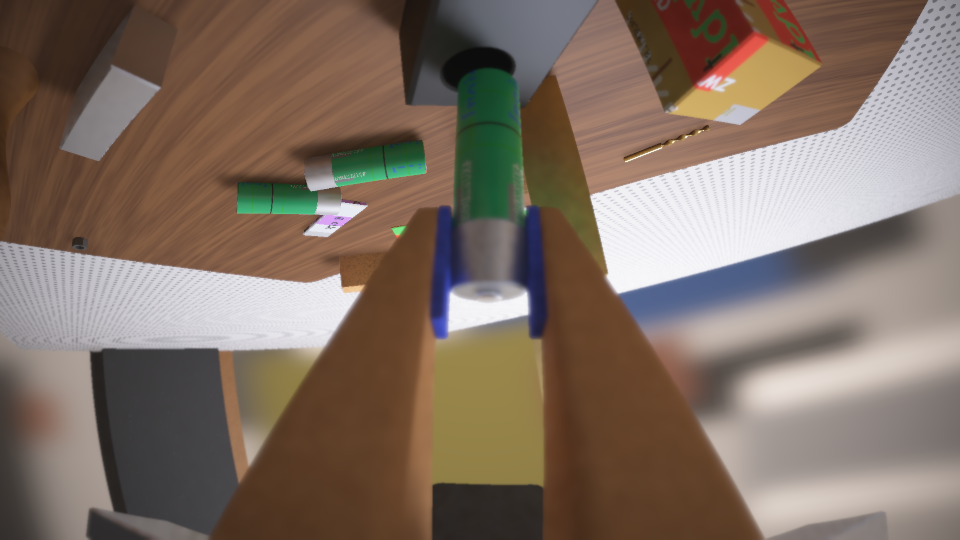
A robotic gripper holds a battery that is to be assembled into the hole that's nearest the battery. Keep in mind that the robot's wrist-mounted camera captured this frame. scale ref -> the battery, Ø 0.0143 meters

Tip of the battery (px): (488, 88)
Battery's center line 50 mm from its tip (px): (488, 293)
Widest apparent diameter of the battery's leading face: 60 px
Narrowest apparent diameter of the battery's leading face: 40 px
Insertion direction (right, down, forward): [-0.16, -0.97, 0.20]
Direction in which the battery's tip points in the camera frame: [0.01, -0.95, 0.31]
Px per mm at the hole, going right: 4.3
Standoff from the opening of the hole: 3 mm
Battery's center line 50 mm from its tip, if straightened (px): (530, 295)
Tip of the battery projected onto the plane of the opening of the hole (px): (486, 79)
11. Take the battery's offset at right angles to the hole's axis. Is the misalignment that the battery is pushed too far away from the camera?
Yes
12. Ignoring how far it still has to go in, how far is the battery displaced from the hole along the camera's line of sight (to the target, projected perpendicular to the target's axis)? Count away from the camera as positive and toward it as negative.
+4 mm
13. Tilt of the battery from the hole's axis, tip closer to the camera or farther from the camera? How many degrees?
Farther, 7.9°
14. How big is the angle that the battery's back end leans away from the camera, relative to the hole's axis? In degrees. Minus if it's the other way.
-7.9
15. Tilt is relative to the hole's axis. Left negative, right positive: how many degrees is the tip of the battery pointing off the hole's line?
8.7°
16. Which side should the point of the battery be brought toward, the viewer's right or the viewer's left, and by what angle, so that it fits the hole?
The viewer's left, 8.7°
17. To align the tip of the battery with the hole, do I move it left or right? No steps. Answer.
Left
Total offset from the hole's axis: 4 mm
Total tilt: 11.7°
